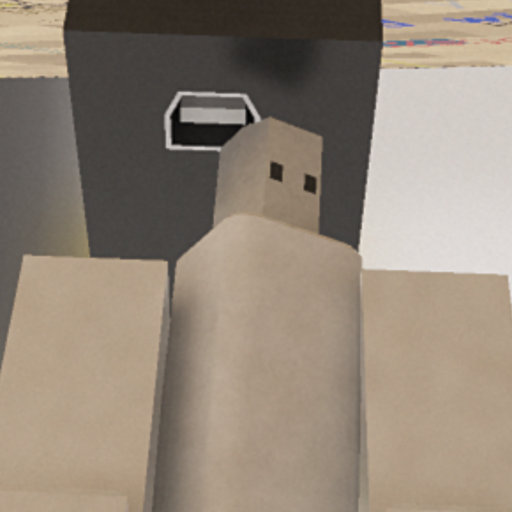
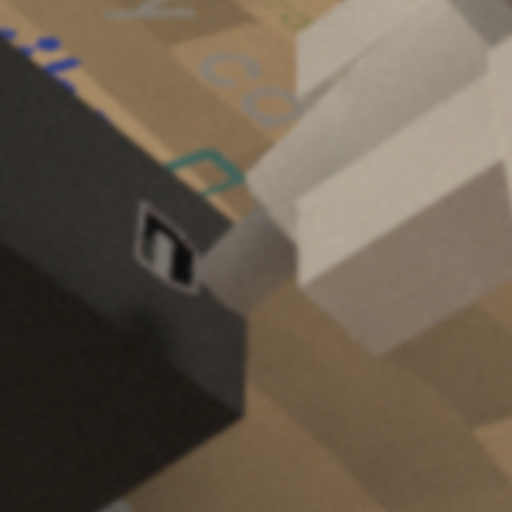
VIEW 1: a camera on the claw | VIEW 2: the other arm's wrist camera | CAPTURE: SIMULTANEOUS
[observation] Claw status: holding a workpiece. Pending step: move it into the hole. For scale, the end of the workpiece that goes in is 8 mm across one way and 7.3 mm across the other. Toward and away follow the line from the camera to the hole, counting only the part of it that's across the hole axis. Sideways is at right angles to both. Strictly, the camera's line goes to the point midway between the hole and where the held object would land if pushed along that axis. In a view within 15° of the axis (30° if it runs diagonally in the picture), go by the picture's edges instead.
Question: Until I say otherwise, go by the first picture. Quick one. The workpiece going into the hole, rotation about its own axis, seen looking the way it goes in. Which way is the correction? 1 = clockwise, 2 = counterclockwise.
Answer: 2
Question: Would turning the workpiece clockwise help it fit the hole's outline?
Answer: No.
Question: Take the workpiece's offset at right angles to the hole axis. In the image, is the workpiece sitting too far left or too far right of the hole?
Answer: Right
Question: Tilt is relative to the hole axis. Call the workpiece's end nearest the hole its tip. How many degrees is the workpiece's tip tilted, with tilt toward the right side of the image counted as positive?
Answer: 2°
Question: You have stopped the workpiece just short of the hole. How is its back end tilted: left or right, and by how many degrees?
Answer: Left, 2°
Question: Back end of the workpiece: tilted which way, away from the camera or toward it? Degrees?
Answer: Away from the camera, 6°
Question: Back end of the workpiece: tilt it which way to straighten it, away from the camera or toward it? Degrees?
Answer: Toward the camera, 6°
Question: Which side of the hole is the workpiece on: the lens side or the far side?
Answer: the lens side
